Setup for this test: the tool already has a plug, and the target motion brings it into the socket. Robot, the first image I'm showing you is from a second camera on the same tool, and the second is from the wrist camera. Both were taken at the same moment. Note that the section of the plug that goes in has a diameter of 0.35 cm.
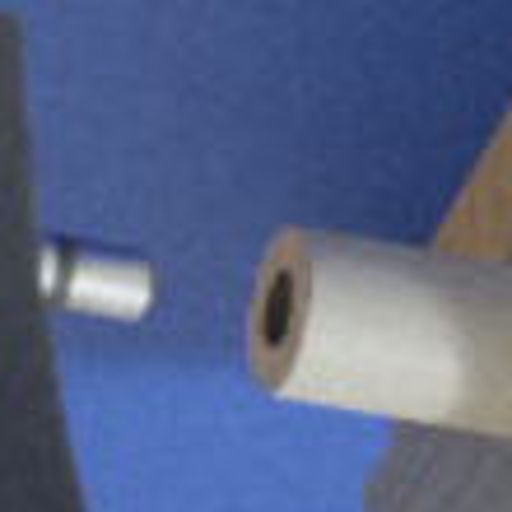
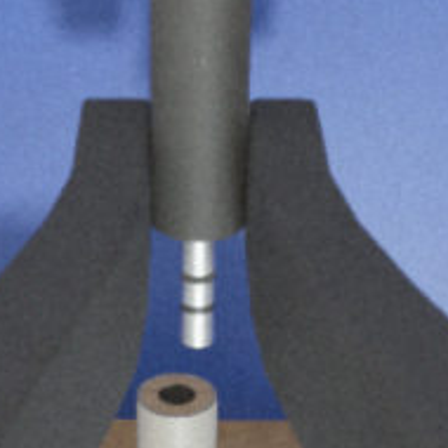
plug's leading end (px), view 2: (196, 342)
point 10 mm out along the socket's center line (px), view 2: (177, 313)
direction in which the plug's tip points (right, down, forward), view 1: [0.97, 0.20, 0.16]
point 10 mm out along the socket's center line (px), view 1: (88, 274)
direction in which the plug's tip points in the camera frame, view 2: [0.01, 0.91, 0.42]
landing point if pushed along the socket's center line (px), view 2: (196, 406)
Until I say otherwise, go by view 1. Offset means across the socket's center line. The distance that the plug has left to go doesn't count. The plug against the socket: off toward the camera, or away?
toward the camera
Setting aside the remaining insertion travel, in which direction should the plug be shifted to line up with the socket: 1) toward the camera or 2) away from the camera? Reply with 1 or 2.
2
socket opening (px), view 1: (279, 309)
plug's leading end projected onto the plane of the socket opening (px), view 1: (299, 314)
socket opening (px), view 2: (176, 395)
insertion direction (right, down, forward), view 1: [0.97, 0.20, 0.16]
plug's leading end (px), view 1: (147, 287)
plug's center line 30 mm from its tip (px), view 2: (200, 68)
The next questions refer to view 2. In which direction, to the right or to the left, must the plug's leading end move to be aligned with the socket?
left
